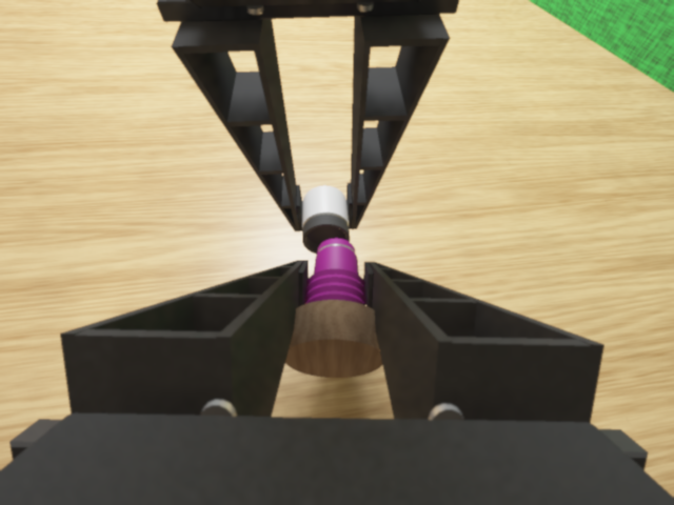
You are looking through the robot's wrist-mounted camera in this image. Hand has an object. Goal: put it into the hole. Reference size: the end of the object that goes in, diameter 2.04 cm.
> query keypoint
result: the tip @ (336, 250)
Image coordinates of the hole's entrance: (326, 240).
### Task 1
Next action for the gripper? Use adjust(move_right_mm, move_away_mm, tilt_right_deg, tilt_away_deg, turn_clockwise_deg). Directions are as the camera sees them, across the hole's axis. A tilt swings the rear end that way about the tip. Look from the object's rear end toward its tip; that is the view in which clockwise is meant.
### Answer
adjust(-5.5, 5.8, 4, 0, 0)
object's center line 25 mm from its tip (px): (335, 289)
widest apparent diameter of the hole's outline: 40 px
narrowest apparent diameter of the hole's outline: 26 px
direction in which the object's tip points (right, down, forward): [0.01, -0.77, 0.63]
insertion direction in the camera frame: [-0.06, -0.78, 0.63]
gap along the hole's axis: 12.4 mm
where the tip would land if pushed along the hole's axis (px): (335, 233)
